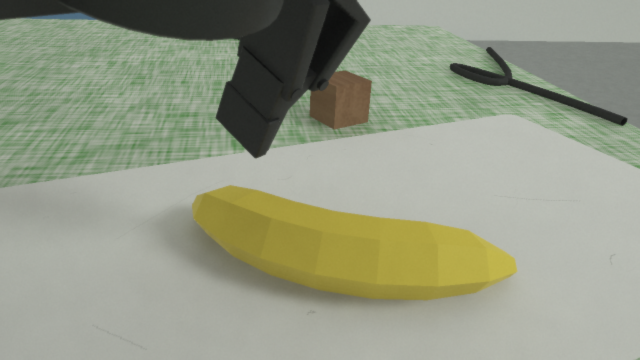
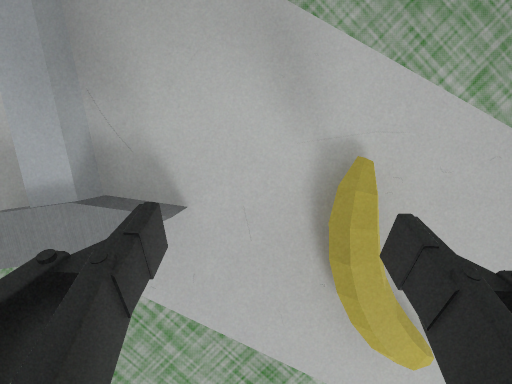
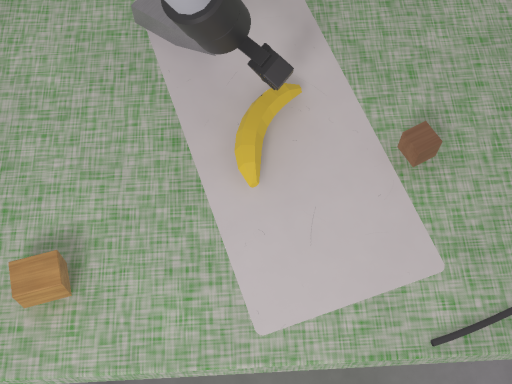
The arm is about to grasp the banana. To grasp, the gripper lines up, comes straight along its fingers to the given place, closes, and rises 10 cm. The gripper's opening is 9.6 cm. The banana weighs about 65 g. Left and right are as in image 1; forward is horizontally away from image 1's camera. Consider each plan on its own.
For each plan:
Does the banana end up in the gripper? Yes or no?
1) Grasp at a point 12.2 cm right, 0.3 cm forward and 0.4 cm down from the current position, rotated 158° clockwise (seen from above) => No
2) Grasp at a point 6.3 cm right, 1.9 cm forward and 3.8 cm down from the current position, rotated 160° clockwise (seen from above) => Yes
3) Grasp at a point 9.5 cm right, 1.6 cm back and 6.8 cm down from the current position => No
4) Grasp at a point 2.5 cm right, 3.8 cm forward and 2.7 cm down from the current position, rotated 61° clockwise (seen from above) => No
